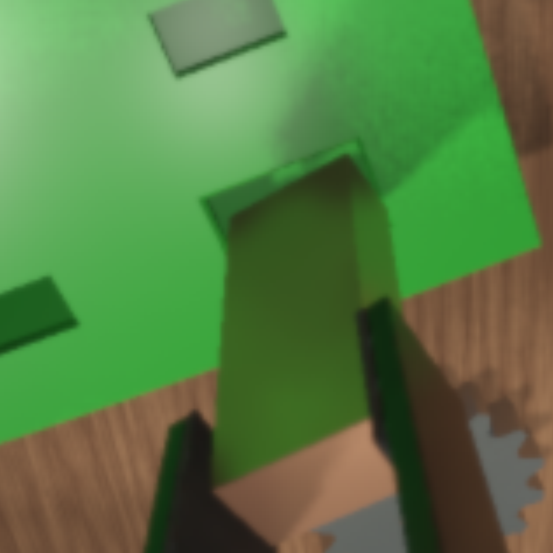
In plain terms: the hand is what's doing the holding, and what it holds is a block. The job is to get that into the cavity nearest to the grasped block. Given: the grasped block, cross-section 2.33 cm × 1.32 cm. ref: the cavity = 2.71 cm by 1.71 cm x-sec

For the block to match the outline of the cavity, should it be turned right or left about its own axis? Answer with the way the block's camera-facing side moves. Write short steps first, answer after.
Across its tip, its midline runs from [251, 243] to [367, 180]
Matched to the cavity, that would run from [244, 232] to [373, 191]
So it's rolled about 13° left
Answer: right
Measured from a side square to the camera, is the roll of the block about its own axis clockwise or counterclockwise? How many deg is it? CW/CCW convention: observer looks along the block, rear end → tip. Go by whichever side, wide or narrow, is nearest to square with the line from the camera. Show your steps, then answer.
Across its tip, its midline runs from [251, 243] to [367, 180]
Square to the camera, that would run from [239, 214] to [377, 210]
So it's rolled about 31° counterclockwise
Answer: counterclockwise, 31°
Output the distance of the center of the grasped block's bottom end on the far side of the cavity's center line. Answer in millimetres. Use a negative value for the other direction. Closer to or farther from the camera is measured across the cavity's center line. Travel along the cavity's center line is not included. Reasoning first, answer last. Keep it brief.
Tip at [308, 212], cavity at [297, 212]
Gap along the axis ≈ 1.5 mm
Pushed straight in, it lands at [307, 207]
Its miss has a component of 2.7 px towards the camera
Scale that way ≈ 5.08 px/mm
Offset = 2.7 / 5.08 = 0.5 mm
Answer: -0.5
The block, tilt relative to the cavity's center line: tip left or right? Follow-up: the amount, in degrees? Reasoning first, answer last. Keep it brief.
Tip at [308, 212]
50 mm back along its center line: [316, 420]
If it were straight, that would be at [356, 402]
The difference has a component of 43.2 px left
At about 7.7 px/mm, that's 43.2 / 7.7 = 5.6 mm
Its rear end leans asin(5.6 / 50) = 6° that way, so its tip points right
Answer: right, 6°
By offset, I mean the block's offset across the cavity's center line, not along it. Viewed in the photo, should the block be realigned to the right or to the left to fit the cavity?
Left
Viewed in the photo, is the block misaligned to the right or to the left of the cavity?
Right
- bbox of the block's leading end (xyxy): [229, 151, 387, 269]
